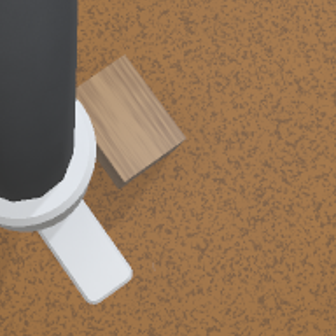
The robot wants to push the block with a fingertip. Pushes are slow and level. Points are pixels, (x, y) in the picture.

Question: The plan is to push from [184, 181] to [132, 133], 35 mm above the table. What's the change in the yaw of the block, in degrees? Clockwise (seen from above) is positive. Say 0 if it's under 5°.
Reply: 0
